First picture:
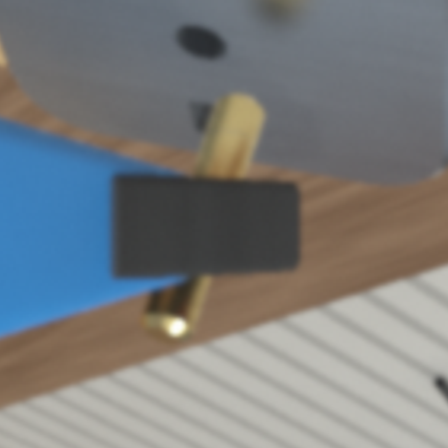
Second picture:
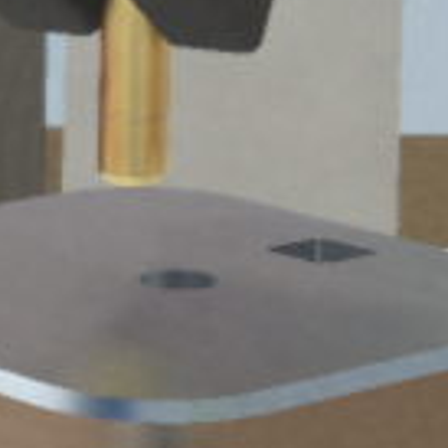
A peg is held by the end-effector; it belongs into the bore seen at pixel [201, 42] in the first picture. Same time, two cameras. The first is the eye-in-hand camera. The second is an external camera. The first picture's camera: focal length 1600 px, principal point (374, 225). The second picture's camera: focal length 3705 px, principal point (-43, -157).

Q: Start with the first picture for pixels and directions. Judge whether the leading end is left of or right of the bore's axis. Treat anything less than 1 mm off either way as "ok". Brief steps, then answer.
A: Leading end at (242, 103), bore at (201, 42)
Gap along the axis ≈ 6.2 mm
Pushed straight in, it lands at (258, 58)
Its miss has a component of 59.0 px right
Scale that way ≈ 9.14 px/mm
Offset = 59.0 / 9.14 = 6.5 mm
Answer: Right
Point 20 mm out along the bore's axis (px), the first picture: (146, 192)
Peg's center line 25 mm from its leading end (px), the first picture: (174, 302)
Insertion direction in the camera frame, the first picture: [0.23, -0.84, 0.48]
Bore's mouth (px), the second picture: (178, 280)
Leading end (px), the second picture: (132, 181)
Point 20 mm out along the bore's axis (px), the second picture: (184, 16)
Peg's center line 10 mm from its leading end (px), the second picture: (134, 52)
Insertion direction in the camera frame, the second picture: [-0.01, 0.99, 0.12]
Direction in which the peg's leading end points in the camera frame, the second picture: [-0.01, 0.99, 0.12]
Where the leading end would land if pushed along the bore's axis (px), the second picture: (130, 261)
